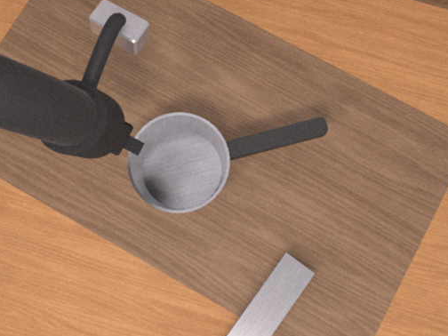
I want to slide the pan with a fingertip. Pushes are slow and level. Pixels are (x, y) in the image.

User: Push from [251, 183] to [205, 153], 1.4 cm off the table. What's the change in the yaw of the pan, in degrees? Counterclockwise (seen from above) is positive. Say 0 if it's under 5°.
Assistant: 10
